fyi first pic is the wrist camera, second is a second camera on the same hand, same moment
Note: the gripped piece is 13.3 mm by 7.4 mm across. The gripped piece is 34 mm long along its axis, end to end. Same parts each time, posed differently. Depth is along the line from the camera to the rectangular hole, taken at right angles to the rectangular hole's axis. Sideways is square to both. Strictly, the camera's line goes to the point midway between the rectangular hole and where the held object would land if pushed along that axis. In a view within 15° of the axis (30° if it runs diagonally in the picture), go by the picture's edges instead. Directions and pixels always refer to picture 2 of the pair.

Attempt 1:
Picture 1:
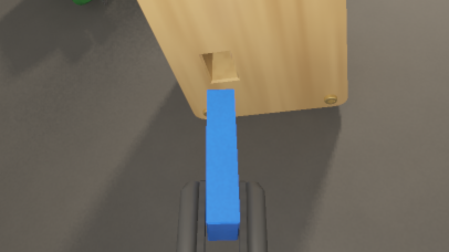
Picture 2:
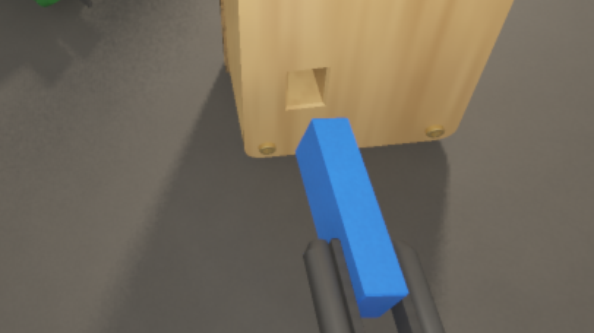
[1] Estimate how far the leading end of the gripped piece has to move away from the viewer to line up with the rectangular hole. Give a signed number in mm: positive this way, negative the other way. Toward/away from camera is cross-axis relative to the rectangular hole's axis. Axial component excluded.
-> 0

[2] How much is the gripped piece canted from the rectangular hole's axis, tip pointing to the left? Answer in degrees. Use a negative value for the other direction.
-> +1

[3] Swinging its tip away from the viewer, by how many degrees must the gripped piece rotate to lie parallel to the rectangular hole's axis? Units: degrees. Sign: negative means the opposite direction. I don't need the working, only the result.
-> +1

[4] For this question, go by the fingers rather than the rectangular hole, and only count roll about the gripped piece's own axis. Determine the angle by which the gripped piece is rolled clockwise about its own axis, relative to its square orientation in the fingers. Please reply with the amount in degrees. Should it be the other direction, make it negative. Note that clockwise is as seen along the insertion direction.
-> 0

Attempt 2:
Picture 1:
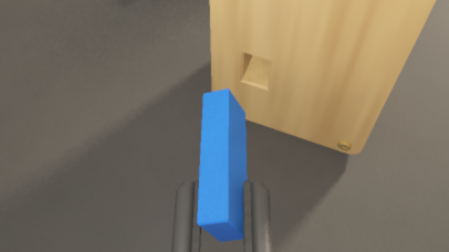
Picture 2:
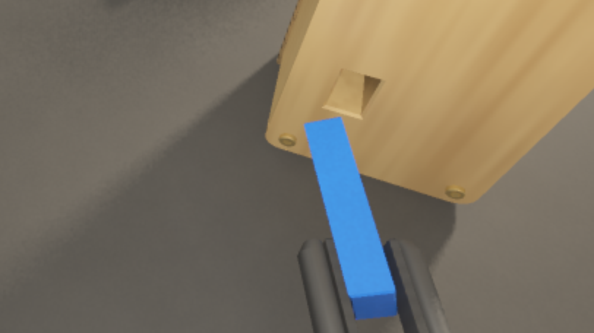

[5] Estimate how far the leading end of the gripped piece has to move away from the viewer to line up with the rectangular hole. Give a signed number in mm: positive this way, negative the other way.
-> +1

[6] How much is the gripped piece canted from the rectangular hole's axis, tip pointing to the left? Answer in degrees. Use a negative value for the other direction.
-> +20

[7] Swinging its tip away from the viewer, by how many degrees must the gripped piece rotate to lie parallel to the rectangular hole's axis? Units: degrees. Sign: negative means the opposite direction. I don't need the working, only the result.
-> +4

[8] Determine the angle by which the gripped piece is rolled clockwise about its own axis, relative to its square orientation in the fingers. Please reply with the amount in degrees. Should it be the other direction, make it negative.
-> -22
